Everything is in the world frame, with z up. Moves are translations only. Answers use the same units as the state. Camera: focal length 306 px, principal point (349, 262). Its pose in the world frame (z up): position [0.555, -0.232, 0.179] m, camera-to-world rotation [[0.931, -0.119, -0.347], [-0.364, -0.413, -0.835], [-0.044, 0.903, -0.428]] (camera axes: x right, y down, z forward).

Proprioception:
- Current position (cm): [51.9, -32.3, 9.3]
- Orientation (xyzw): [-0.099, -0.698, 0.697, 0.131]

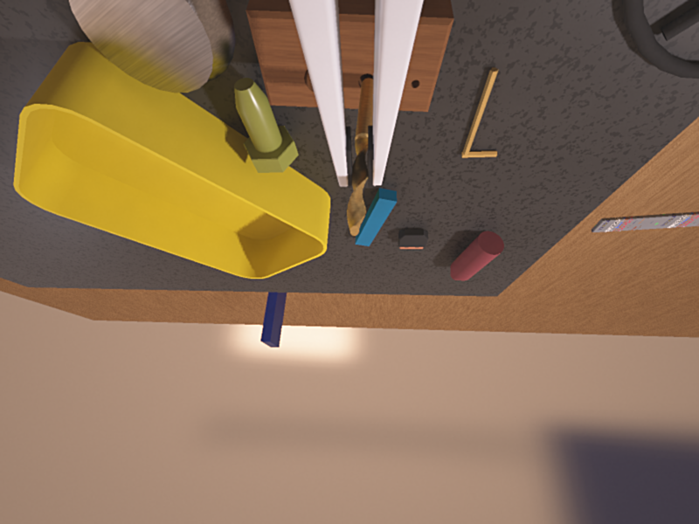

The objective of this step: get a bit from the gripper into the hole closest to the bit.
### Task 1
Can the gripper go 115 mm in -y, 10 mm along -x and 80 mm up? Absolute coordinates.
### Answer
[50.9, -43.8, 17.3]
